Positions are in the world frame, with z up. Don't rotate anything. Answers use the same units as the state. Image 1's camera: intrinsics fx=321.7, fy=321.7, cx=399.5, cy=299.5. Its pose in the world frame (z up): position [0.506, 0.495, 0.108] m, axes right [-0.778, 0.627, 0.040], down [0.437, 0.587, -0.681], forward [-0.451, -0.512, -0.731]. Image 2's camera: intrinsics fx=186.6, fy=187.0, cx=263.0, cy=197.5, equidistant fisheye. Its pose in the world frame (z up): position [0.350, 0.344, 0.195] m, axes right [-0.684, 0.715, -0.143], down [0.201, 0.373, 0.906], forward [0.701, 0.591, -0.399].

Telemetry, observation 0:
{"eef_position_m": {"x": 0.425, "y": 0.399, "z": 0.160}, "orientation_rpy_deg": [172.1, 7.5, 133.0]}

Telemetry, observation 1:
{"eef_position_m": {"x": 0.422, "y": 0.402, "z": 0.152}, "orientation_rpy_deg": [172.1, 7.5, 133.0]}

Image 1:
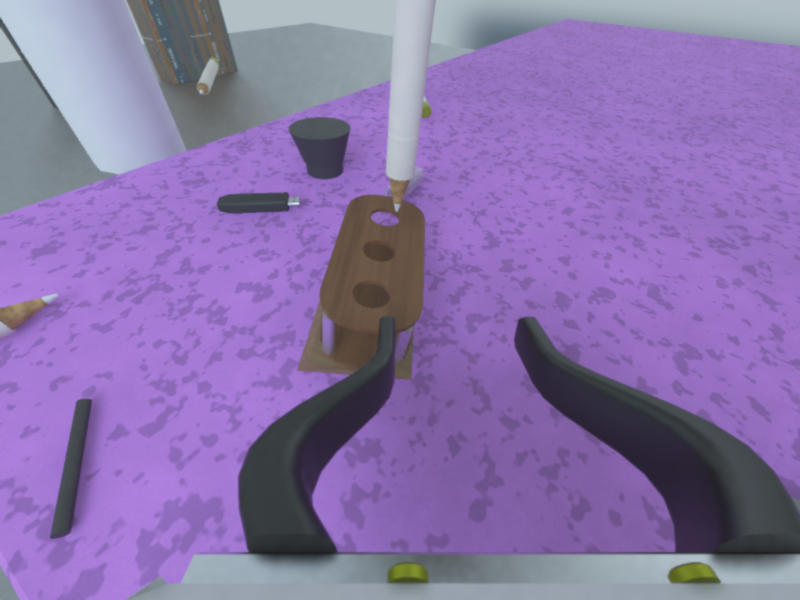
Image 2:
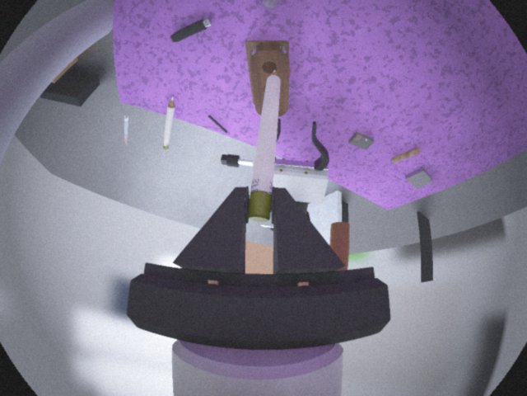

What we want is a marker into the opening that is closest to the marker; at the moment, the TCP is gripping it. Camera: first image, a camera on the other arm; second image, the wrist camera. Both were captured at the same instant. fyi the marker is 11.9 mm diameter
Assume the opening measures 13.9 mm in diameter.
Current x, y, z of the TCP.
{"x": 0.422, "y": 0.402, "z": 0.152}

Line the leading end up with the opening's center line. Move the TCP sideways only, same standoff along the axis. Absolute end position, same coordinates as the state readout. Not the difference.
{"x": 0.425, "y": 0.398, "z": 0.153}
